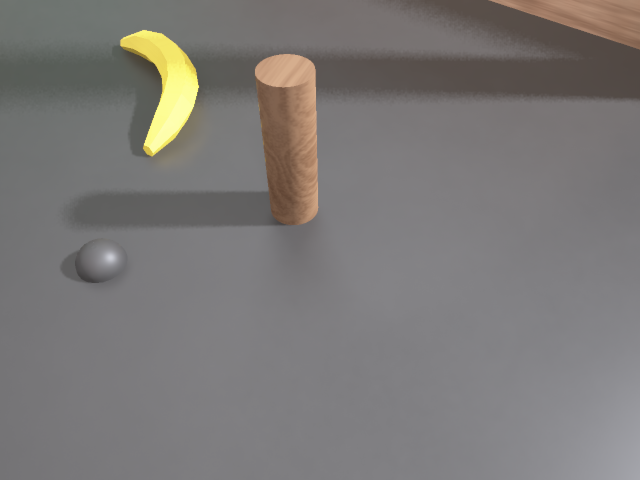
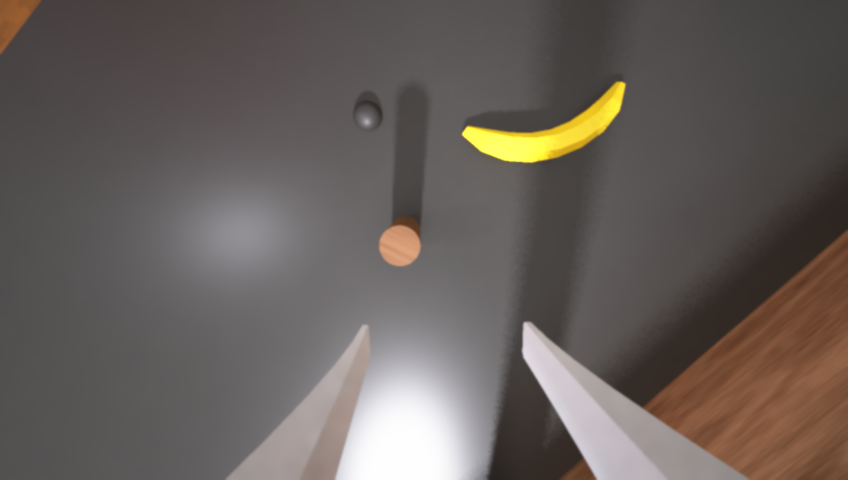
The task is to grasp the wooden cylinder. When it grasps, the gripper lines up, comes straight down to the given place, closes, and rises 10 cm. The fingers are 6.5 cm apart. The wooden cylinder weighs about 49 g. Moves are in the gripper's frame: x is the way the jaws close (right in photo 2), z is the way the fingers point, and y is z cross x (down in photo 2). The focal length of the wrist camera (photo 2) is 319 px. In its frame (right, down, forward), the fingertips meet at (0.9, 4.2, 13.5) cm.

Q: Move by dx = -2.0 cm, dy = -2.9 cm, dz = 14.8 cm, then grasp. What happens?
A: It's held firmly, and lifts cleanly.

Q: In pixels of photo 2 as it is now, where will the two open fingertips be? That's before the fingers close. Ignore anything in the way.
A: (371, 233) and (446, 231)

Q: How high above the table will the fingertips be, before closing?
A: 7.2 cm

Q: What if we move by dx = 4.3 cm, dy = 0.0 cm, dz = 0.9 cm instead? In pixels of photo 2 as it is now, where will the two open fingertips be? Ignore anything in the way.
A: (468, 329) and (611, 327)

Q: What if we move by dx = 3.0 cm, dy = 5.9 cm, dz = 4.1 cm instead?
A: (436, 403) and (548, 401)
